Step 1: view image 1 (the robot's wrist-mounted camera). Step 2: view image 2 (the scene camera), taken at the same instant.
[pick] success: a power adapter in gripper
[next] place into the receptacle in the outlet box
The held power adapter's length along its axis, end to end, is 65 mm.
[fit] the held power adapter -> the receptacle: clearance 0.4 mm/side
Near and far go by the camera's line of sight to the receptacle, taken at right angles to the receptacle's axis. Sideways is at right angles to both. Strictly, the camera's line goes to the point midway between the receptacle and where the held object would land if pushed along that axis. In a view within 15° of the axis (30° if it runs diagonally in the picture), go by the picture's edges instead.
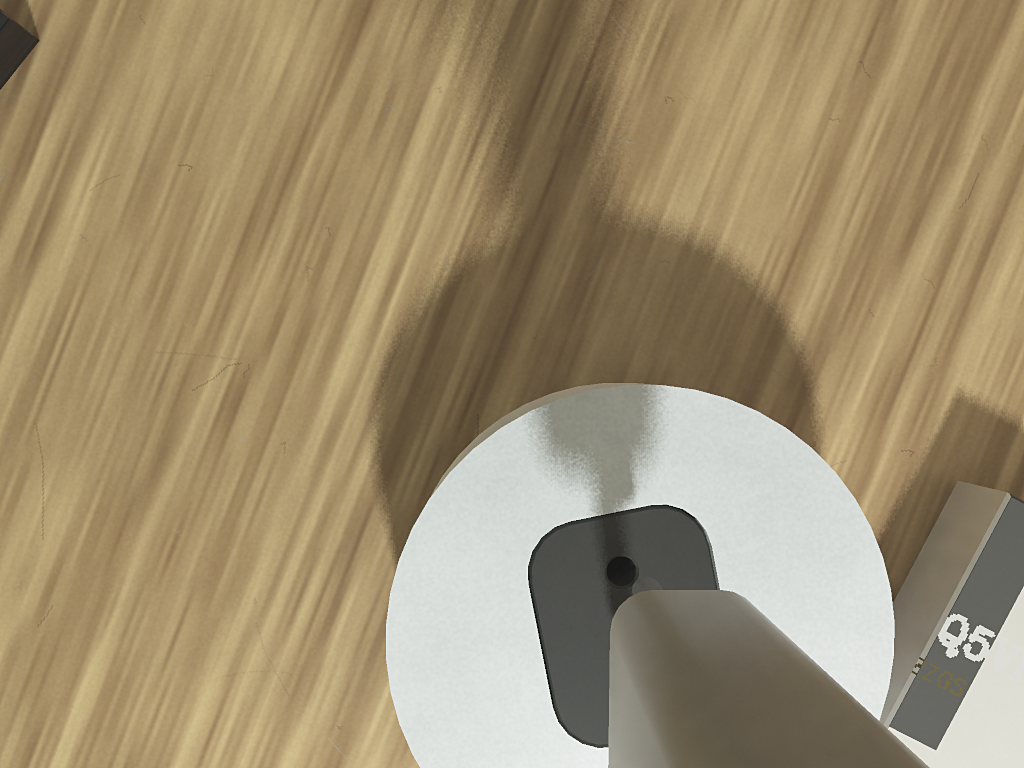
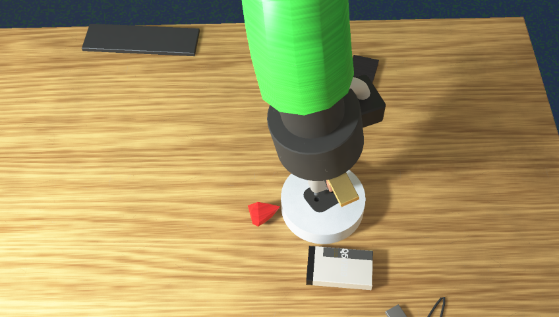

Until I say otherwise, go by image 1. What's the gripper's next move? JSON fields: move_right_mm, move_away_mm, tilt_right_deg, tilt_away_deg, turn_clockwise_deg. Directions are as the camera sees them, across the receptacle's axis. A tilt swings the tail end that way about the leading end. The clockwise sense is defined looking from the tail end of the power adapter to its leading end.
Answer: {"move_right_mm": 0.0, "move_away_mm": 0.0, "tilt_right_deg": 0, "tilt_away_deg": 0, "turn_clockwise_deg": -12}
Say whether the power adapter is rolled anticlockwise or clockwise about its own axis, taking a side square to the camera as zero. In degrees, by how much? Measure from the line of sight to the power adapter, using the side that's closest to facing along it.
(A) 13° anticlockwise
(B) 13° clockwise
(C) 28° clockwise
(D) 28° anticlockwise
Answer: C
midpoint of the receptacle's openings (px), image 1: (632, 626)
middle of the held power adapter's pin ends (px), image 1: (644, 650)
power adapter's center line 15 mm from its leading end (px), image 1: (674, 709)
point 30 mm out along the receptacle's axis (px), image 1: (694, 747)
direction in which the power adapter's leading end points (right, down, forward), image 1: [-0.02, -0.02, 1.00]
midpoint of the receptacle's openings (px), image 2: (324, 194)
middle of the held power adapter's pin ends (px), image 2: (324, 190)
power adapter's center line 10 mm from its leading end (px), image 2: (325, 185)
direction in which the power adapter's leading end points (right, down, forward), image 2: [0.02, 0.55, 0.84]
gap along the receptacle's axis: 8 mm
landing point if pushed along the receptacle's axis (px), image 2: (324, 194)
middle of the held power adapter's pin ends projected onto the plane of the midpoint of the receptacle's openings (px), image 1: (632, 626)
